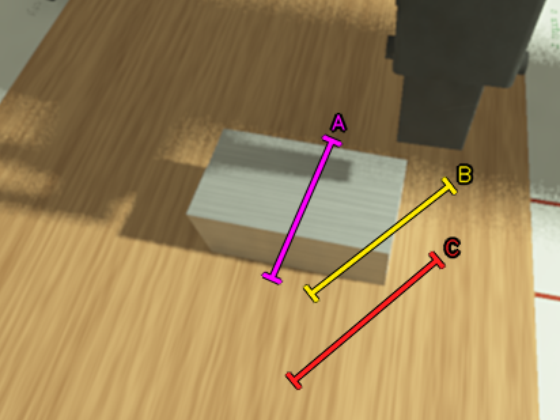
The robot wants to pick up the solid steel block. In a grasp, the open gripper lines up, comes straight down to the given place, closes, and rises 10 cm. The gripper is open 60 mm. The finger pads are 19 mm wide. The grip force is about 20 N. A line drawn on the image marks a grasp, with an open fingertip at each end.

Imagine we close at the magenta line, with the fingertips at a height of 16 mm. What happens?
It's held firmly, and lifts cleanly.
